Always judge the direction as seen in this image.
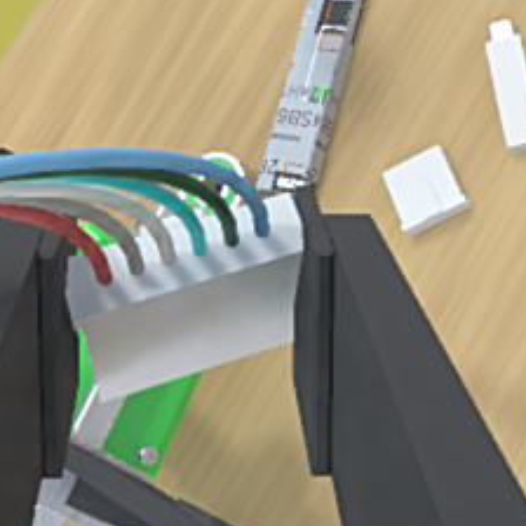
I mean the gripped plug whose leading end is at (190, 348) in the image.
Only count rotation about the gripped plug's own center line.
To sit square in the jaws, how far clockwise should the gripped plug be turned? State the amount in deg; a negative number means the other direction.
17

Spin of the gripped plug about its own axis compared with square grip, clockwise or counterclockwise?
Counterclockwise
